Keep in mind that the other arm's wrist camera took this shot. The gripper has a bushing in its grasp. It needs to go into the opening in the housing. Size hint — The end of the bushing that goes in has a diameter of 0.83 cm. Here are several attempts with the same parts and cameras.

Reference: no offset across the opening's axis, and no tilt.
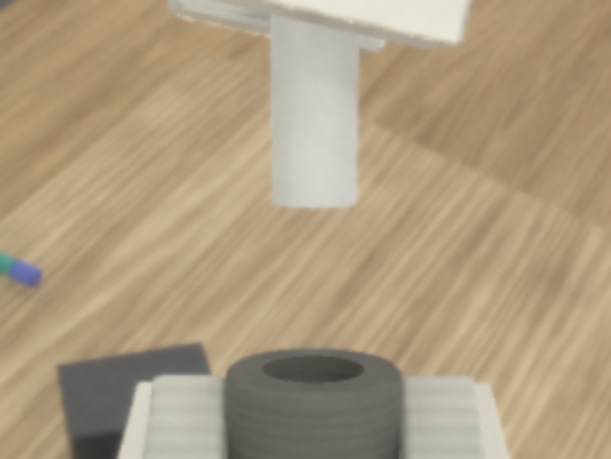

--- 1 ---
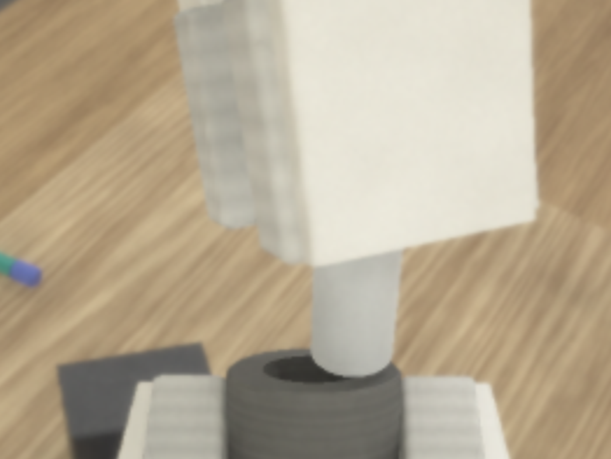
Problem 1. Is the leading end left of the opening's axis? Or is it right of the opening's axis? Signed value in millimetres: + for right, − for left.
3.9
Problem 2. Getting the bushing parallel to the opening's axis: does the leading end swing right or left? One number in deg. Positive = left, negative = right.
-2
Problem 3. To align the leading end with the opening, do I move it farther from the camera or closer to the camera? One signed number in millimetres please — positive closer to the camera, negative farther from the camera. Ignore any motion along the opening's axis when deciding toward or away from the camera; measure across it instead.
-1.0
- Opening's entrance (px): (313, 368)
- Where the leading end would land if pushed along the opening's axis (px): (351, 371)
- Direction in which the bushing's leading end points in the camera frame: [-0.02, 0.74, 0.67]

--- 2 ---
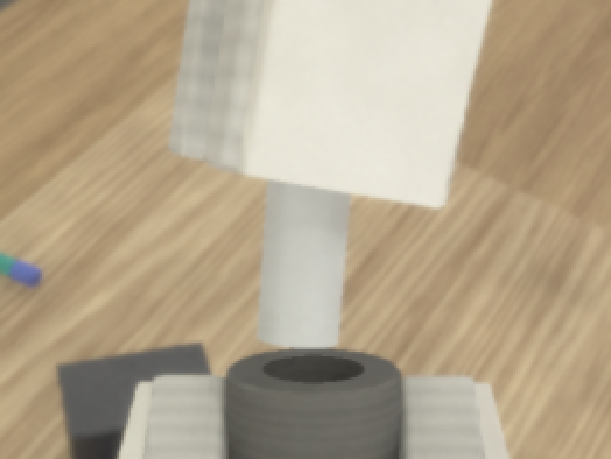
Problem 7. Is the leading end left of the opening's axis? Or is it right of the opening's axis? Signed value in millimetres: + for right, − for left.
-1.7
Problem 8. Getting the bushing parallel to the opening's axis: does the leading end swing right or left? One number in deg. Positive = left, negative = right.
-4
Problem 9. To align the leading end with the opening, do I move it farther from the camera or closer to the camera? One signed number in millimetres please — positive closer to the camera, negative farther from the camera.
-0.5
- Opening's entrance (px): (313, 368)
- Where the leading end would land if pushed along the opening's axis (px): (297, 369)
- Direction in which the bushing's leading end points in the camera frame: [-0.07, 0.96, 0.27]

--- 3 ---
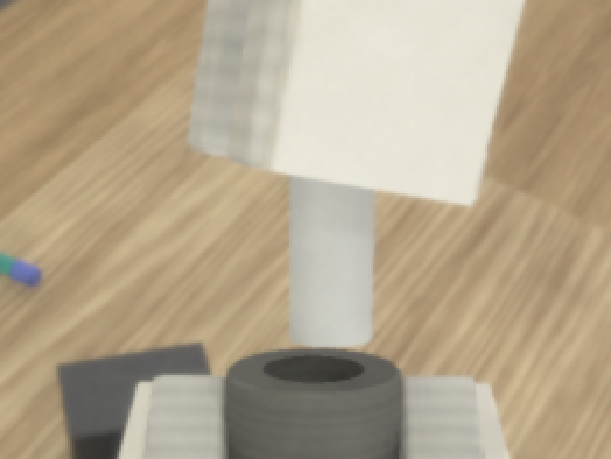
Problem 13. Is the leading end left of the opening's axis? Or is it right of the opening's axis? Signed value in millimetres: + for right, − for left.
1.7
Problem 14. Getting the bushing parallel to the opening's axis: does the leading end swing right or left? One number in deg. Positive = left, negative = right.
0
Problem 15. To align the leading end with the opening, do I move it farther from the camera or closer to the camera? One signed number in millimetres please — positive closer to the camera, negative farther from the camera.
-1.6
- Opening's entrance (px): (313, 368)
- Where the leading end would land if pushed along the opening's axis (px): (330, 372)
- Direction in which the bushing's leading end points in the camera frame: [0.00, 0.95, 0.31]

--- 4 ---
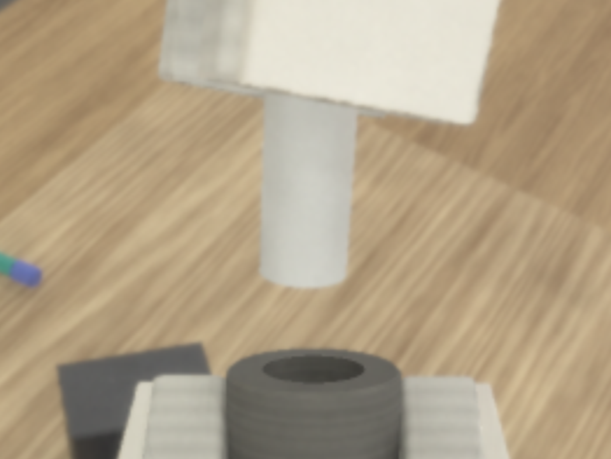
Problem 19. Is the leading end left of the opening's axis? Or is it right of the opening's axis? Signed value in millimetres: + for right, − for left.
-1.1
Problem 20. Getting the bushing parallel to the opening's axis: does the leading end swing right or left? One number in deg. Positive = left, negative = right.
-3
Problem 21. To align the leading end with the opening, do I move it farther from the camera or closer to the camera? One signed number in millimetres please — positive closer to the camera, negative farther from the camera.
-4.7
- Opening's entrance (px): (313, 368)
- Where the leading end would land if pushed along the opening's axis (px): (302, 381)
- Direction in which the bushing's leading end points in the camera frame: [-0.04, 0.88, 0.47]

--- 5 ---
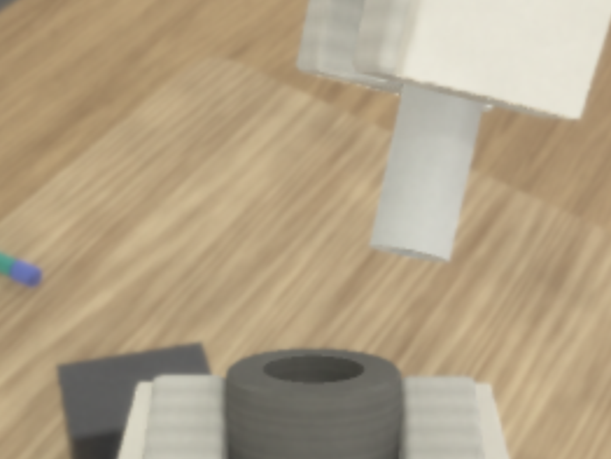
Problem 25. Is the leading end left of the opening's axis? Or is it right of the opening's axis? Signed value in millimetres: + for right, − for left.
9.6
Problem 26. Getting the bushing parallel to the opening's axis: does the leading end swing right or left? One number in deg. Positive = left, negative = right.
-11
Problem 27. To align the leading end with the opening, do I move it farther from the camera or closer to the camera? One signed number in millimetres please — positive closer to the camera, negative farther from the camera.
3.5
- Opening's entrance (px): (313, 368)
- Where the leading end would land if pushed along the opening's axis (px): (405, 361)
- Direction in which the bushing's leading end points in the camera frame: [-0.20, 0.98, 0.08]

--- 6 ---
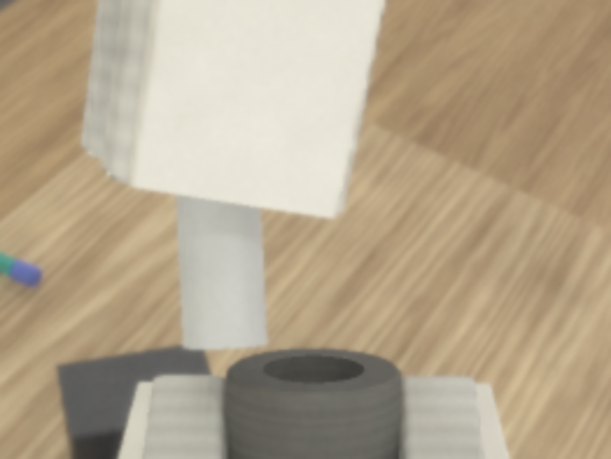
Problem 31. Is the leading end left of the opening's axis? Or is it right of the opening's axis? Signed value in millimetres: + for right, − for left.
-8.9
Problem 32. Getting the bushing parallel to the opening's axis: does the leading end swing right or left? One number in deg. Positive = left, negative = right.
2
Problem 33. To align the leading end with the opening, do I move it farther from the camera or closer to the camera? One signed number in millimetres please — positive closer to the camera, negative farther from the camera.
-2.4
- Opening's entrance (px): (313, 368)
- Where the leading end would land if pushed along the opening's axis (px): (226, 375)
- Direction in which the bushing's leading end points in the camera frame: [0.04, 0.99, 0.14]
